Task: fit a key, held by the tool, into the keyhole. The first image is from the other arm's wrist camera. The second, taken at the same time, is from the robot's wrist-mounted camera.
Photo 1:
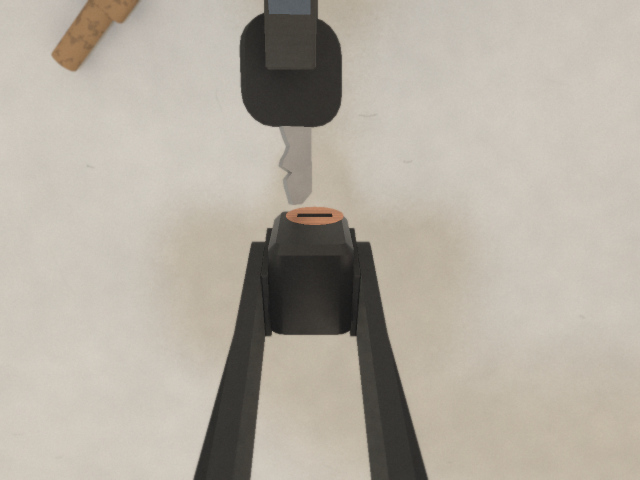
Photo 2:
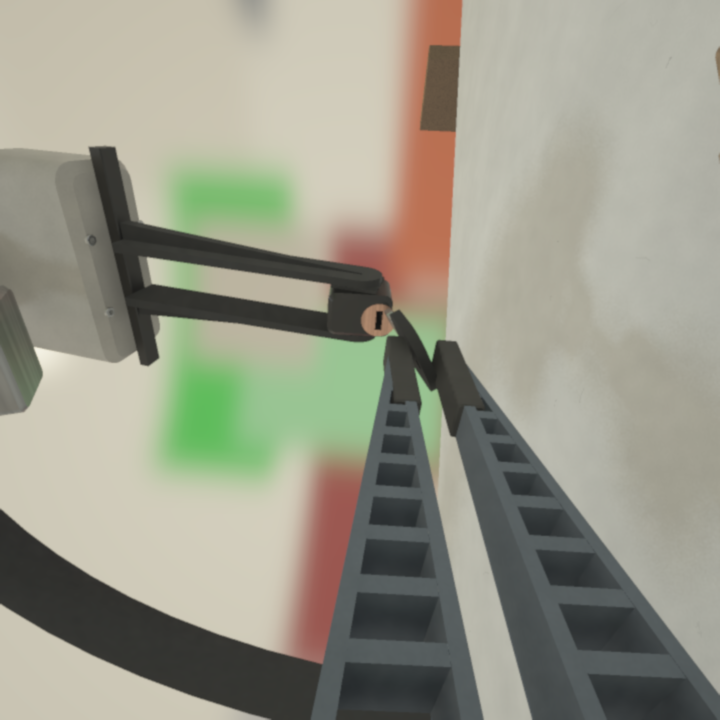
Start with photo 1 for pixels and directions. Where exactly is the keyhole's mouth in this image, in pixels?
(314, 215)
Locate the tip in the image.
(295, 204)
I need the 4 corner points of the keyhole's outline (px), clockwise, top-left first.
(297, 213), (332, 213), (332, 217), (297, 217)
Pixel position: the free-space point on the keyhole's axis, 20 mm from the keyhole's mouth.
(315, 134)
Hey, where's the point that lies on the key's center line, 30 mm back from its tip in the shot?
(293, 81)
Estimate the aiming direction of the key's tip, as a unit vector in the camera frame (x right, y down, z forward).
[0.01, 0.99, 0.15]
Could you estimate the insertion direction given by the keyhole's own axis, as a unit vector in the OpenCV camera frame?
[0.00, 0.93, 0.37]
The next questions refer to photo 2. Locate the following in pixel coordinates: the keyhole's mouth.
(378, 320)
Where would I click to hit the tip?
(387, 312)
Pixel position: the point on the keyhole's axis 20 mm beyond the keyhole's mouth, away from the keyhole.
(380, 343)
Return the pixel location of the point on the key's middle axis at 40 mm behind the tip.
(423, 361)
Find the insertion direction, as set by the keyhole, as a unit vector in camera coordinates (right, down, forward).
[0.00, -0.51, 0.86]
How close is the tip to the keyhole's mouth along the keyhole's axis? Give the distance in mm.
2.0 mm
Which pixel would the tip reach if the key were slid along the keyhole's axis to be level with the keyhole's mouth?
(387, 310)
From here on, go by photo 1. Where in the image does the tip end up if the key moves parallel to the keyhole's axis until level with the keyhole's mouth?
(295, 211)
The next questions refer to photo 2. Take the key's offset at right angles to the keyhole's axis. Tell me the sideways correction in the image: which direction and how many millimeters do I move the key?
Left, 3.9 mm
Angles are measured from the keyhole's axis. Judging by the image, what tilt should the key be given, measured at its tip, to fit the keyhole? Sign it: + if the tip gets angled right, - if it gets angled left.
13°
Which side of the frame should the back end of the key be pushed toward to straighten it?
Left
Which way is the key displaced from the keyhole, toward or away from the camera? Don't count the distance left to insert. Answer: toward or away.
toward
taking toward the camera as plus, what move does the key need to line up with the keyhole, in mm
-4.2 mm
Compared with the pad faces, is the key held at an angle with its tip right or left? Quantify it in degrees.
left, 13°
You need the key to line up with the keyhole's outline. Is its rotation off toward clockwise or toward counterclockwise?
It's off toward counterclockwise.
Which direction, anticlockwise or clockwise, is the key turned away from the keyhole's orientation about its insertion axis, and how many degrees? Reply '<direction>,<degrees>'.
anticlockwise,28
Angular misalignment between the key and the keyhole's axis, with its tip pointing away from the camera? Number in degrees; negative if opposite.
-2
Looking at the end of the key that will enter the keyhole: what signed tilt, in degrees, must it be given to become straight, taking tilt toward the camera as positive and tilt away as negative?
-2°
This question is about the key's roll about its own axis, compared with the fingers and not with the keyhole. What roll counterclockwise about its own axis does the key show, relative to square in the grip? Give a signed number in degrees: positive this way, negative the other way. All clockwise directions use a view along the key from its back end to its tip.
30
